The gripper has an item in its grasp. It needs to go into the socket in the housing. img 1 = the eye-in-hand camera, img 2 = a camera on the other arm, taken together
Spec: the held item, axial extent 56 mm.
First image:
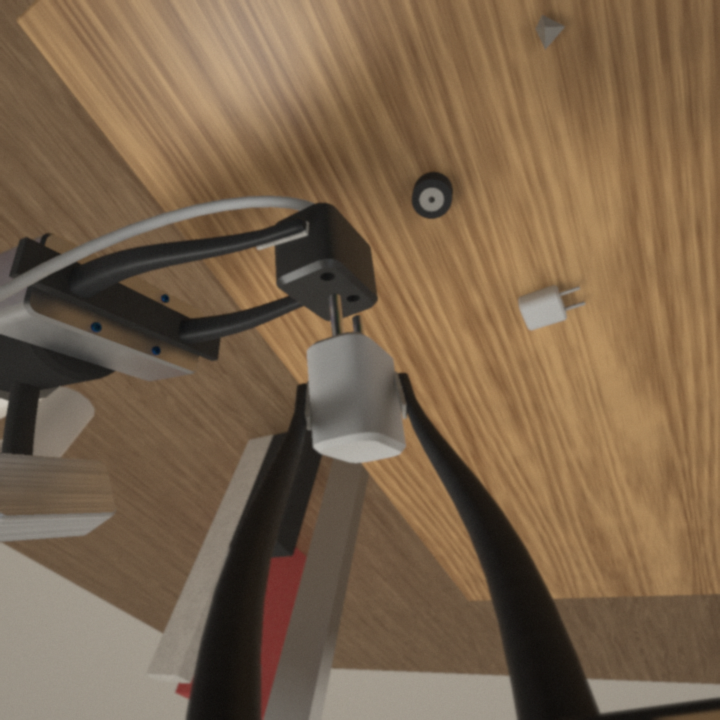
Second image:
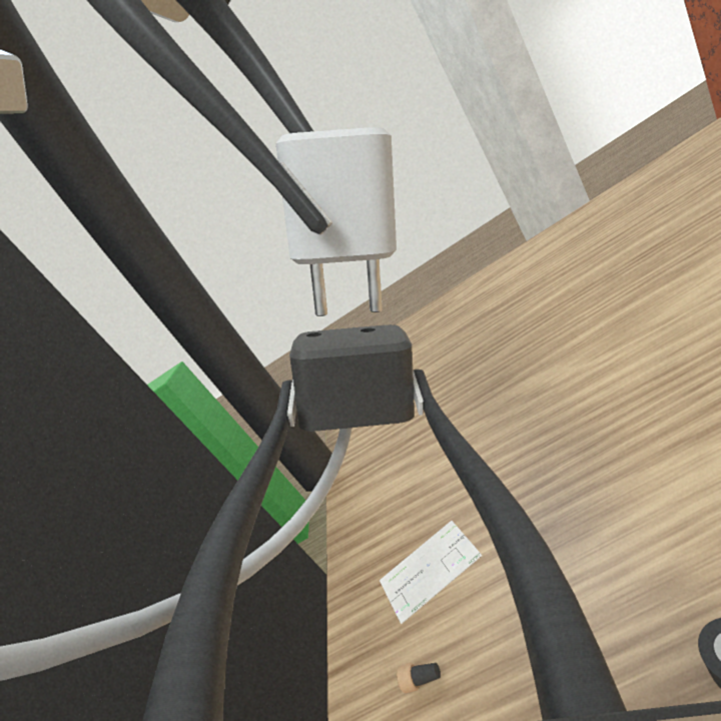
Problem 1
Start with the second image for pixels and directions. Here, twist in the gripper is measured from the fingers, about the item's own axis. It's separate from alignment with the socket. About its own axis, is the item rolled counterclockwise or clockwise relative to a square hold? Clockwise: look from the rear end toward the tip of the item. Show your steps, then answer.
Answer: Across its tip, its midline runs from [315, 315] to [382, 311]
Square in the fingers, that would run from [319, 312] to [379, 314]
So it's rolled about 24° counterclockwise
Answer: Counterclockwise
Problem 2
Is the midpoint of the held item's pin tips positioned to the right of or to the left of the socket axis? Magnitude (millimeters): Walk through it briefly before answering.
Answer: Tip at [348, 313], socket at [341, 332]
Gap along the axis ≈ 6.7 mm
Pushed straight in, it lands at [350, 331]
Its miss has a component of 9.4 px right
Scale that way ≈ 2.84 px/mm
Offset = 9.4 / 2.84 = 3.3 mm
Answer: Right, 3.3 mm
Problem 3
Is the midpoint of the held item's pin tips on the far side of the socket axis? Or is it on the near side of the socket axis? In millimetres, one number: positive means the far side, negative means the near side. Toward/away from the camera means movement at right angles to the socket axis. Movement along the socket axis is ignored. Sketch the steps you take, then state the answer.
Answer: The second image: tip at [348, 313], socket at [341, 332]
The first image: tip at [346, 307], socket at [340, 288]
Let g be the gap along the axis, d the offset away from the second image's camera, and s the offset to the right in the second image
s ≈ 3.3 mm
In the second image it looks 6.3 mm out along the axis: 0.96 g + 0.27 d = 6.3
In the first image it looks 1.3 mm across the axis (right is positive): 0.89 d + 0.46 s = 1.3
Solving: g = 6.6 mm, d = -0.2 mm
Answer: -0.2
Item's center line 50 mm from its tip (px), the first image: [360, 434]
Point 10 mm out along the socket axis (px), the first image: [343, 311]
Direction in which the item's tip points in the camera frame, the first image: [-0.11, -0.92, 0.38]
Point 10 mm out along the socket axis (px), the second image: [338, 304]
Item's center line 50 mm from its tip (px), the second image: [335, 156]
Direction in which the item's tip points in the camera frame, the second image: [0.07, 0.94, 0.34]
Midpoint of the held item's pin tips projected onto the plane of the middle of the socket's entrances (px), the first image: [344, 292]
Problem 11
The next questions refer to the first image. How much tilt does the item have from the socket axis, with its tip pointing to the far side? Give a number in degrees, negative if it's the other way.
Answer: 0
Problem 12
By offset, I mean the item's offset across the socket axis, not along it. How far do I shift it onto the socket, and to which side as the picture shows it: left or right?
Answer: 1.3 mm to the left
